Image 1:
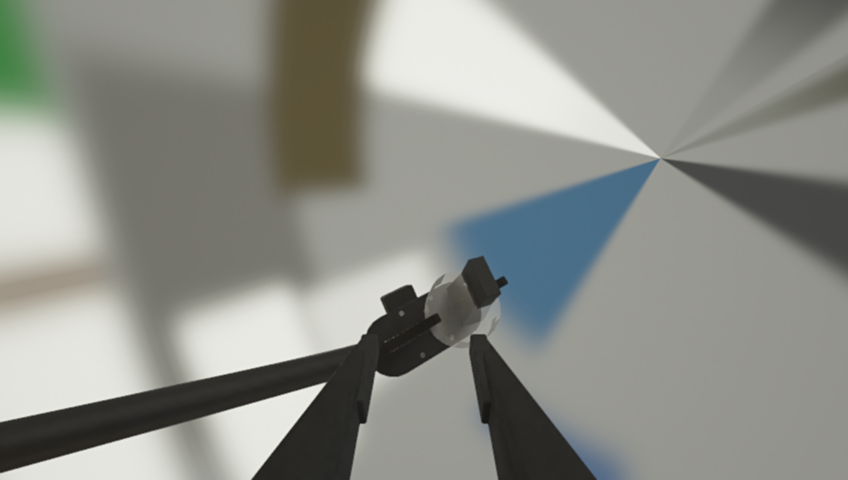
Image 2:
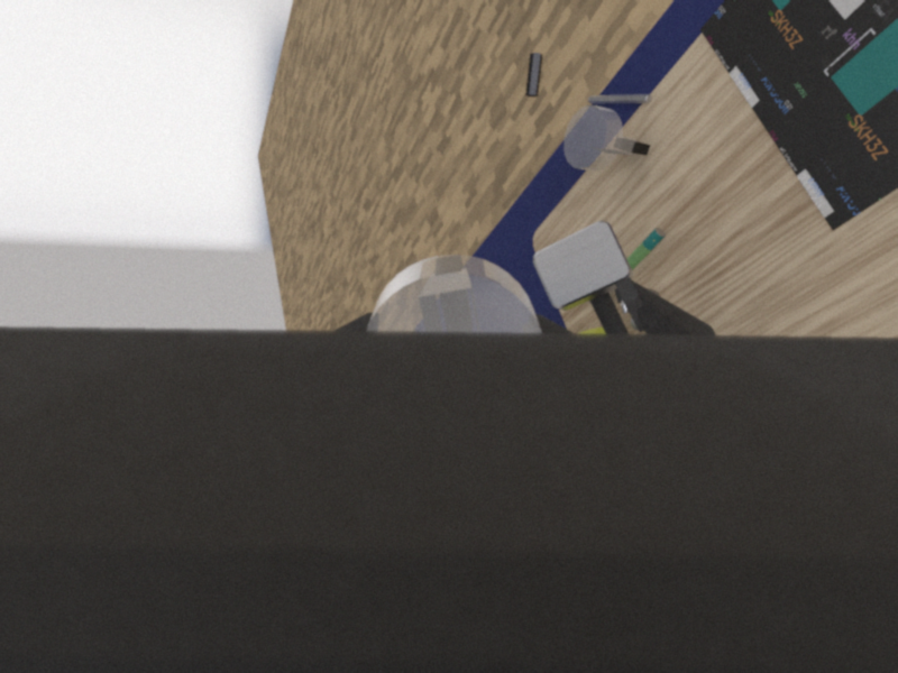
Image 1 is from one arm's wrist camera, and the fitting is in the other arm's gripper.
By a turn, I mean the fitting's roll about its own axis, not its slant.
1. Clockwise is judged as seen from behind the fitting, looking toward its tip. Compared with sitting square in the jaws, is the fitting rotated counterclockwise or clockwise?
Counterclockwise
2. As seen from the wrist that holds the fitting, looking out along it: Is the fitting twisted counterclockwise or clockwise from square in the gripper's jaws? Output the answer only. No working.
Counterclockwise
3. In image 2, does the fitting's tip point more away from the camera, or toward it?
Away
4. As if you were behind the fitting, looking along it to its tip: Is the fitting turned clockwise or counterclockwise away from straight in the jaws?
Counterclockwise
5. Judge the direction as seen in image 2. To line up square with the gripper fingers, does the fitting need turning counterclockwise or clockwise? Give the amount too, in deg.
Clockwise, 11°
